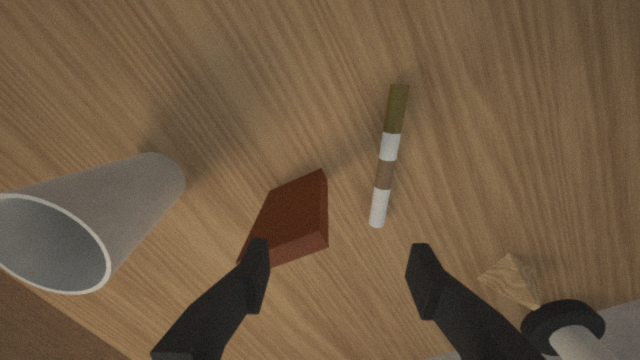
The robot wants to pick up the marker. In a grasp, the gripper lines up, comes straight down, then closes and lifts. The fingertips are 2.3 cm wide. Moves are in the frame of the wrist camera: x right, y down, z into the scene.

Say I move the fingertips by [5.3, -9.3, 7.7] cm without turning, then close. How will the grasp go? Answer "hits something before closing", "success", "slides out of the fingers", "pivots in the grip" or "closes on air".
success

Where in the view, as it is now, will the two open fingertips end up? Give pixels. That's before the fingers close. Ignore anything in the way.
[346, 125] and [434, 127]

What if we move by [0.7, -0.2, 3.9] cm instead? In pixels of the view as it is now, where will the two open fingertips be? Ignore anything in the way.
[289, 236] and [396, 239]

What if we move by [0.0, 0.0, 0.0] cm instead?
[269, 256] and [407, 260]

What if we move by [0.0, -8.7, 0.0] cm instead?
[269, 103] and [407, 107]

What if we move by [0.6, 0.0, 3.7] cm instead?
[287, 240] and [396, 243]
